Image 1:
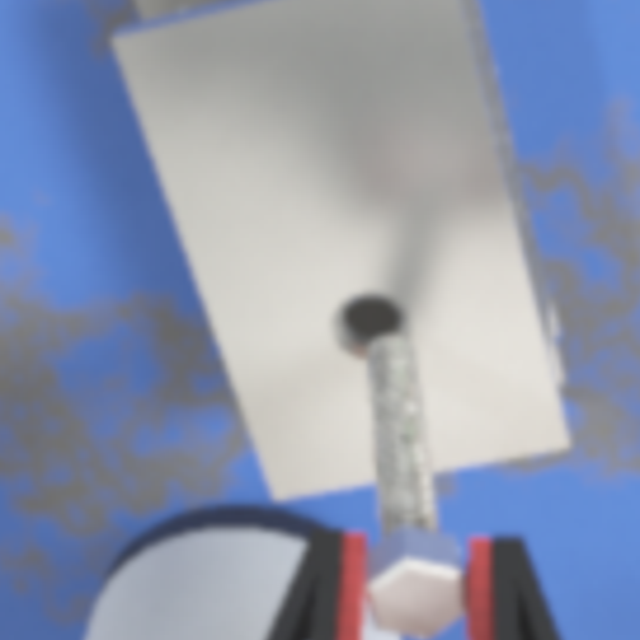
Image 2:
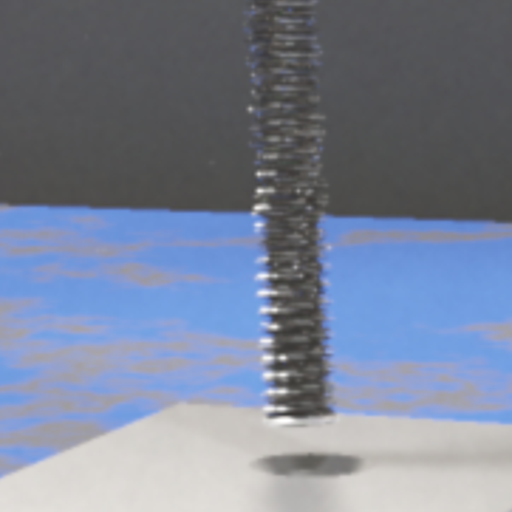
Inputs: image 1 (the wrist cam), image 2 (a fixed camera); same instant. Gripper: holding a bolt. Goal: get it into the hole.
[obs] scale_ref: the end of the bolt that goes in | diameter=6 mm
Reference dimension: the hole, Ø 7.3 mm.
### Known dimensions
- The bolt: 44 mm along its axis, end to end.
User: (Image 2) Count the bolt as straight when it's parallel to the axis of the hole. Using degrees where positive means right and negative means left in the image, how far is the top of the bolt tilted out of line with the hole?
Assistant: -3.2°
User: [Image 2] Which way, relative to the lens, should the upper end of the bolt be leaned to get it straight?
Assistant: Toward the lens
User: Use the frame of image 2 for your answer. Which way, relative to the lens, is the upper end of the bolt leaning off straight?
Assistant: Away from the lens
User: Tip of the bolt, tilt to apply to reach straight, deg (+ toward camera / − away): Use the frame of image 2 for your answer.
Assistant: -4.7°
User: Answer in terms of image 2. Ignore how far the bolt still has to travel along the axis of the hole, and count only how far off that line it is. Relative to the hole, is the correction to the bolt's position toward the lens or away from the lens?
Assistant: Toward the lens
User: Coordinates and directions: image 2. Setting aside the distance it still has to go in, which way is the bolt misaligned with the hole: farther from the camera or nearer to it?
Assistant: Farther
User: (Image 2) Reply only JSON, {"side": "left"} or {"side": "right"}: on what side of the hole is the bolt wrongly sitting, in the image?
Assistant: {"side": "left"}
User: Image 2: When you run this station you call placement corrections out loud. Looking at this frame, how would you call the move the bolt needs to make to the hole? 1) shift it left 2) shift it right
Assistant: 2
